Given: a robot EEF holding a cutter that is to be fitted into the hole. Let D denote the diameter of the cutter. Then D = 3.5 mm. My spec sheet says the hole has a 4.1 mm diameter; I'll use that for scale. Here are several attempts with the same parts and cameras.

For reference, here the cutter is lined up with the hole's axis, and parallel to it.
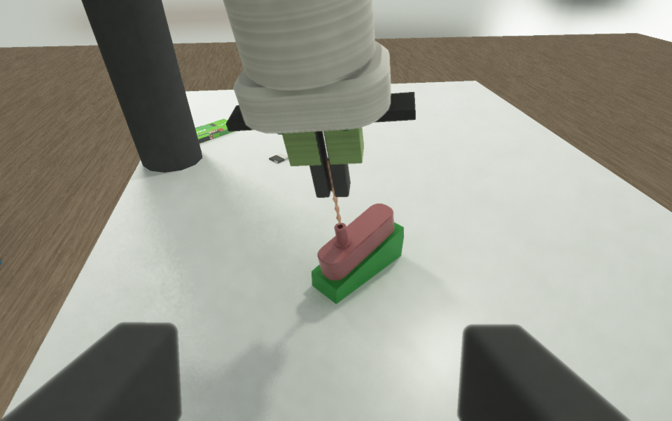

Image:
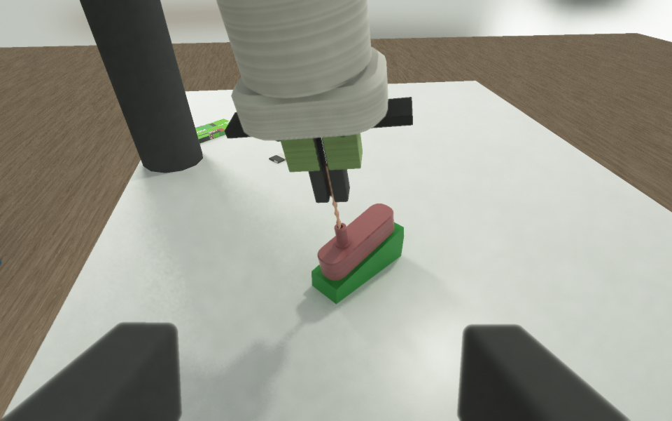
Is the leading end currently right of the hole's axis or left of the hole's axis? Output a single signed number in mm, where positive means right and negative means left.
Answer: -0.6

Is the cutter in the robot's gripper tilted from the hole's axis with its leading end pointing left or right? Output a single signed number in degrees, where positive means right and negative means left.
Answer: 0.8

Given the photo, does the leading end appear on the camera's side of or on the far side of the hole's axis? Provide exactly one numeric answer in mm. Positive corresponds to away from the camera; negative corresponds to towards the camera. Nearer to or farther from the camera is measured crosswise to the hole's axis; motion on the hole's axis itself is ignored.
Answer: -1.7

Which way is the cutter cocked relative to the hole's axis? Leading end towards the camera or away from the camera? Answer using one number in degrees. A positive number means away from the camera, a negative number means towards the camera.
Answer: -0.3
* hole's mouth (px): (340, 226)
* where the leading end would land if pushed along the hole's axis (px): (339, 228)

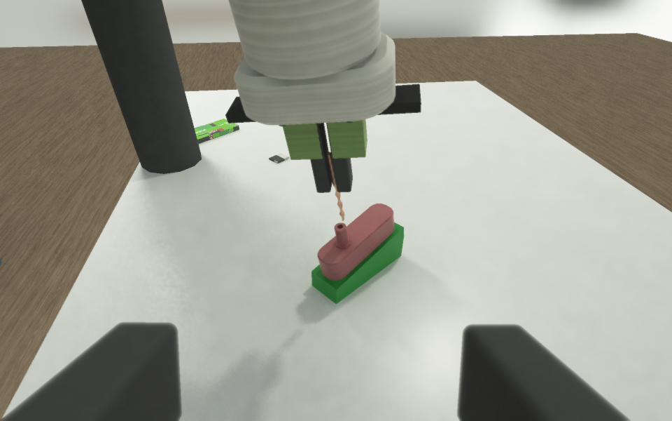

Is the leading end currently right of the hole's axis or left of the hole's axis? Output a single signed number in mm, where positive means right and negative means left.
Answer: 2.9

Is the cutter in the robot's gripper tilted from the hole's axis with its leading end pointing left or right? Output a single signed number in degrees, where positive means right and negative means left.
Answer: 1.8

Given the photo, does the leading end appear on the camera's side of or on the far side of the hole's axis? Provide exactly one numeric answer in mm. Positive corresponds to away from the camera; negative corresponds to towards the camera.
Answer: -2.6

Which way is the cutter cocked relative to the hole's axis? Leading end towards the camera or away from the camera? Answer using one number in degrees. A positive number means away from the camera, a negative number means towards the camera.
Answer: -0.4
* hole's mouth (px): (340, 226)
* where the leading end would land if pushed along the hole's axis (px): (344, 228)

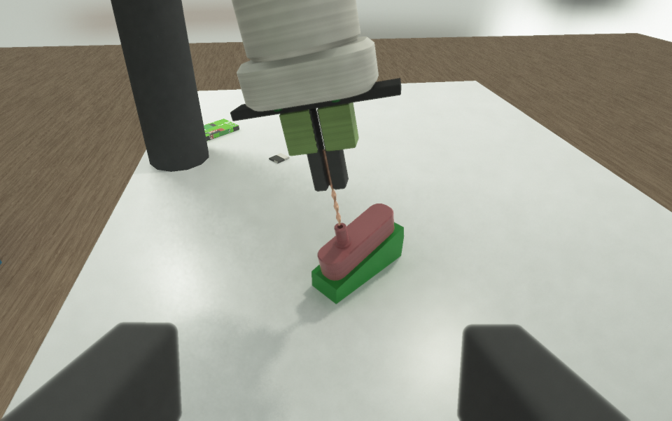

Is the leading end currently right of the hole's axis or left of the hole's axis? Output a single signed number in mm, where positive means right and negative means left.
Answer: 0.0

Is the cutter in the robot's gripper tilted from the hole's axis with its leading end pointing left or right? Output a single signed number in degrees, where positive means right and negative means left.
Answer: 1.0

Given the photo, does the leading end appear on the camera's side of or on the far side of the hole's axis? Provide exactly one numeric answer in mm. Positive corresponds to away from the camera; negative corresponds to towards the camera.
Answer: 0.1

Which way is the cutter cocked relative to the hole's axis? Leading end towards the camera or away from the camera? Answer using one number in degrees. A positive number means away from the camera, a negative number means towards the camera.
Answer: -16.4
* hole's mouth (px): (340, 226)
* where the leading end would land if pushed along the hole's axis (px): (340, 226)

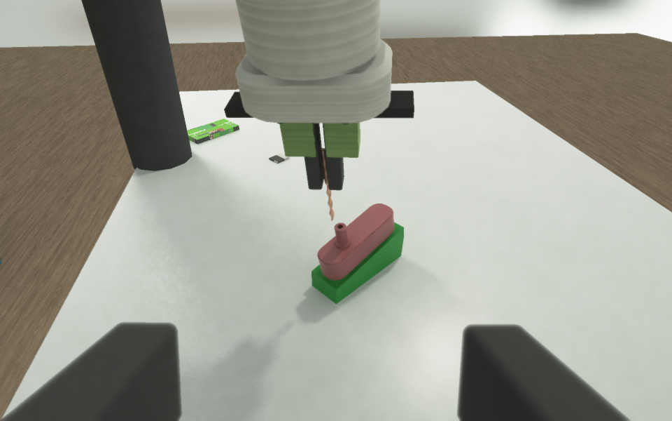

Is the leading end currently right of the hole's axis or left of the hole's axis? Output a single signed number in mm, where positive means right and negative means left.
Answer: -4.4

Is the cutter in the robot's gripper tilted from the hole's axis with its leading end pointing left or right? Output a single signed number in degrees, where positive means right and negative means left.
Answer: -2.7

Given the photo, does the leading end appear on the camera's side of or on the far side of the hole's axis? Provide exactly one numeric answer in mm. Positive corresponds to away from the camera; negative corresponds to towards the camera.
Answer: 2.4

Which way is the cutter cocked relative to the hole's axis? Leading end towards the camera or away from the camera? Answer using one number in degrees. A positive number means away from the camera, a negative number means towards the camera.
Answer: -5.9
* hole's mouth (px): (340, 226)
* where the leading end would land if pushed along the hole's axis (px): (333, 225)

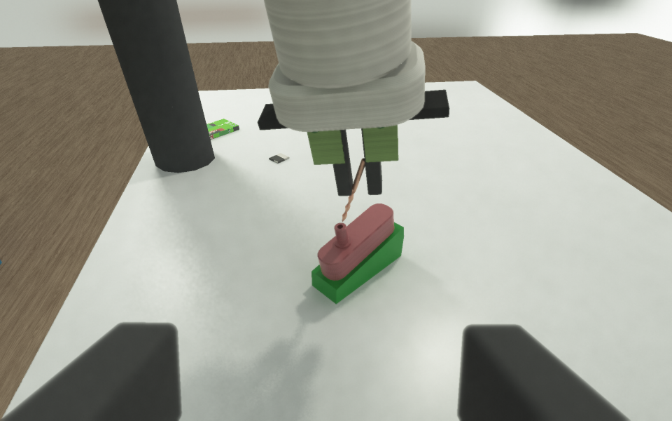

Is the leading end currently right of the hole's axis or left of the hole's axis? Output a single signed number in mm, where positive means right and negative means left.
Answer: 2.8

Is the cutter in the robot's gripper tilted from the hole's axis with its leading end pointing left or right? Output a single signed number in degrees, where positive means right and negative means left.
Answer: -20.2

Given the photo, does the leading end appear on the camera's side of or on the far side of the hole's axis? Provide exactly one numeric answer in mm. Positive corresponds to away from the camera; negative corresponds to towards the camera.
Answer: 3.3

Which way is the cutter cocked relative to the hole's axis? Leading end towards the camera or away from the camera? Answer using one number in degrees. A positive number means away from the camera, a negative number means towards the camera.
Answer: 5.0
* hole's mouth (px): (340, 226)
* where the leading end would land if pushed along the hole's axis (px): (343, 222)

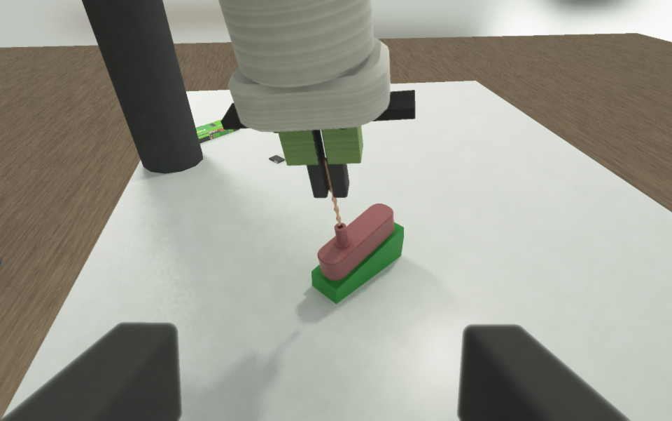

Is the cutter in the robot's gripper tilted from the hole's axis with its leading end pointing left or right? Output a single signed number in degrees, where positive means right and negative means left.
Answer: 1.5

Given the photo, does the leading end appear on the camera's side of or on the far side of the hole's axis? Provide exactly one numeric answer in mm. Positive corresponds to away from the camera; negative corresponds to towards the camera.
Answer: -4.8

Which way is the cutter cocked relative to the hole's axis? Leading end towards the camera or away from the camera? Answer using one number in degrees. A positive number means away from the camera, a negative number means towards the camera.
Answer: -0.3
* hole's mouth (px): (340, 226)
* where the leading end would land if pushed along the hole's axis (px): (340, 231)

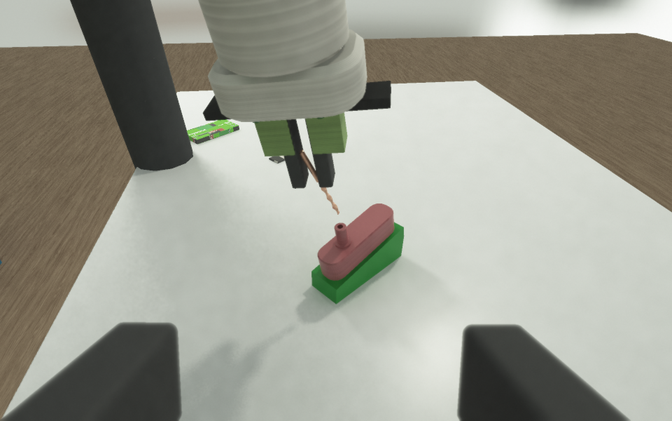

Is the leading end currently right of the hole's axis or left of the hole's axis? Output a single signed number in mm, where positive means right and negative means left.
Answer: 0.6

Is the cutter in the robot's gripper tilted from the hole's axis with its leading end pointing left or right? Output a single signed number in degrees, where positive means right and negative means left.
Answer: 16.7

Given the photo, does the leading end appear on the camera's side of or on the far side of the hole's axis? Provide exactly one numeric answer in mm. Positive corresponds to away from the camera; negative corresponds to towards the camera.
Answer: 2.9

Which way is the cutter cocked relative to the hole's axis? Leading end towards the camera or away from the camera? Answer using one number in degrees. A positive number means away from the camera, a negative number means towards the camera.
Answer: -3.8
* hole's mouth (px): (340, 226)
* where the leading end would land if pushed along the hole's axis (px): (340, 223)
